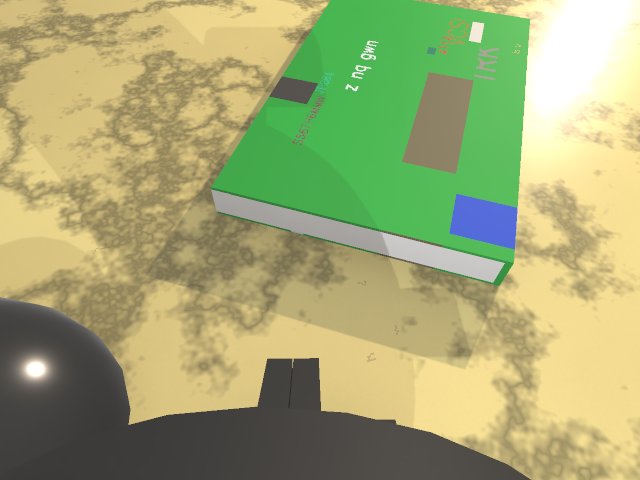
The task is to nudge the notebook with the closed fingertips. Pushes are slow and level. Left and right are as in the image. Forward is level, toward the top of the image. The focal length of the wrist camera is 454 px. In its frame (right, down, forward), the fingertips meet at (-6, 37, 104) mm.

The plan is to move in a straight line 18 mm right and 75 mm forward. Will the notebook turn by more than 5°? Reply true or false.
false

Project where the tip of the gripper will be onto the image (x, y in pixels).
(356, 170)
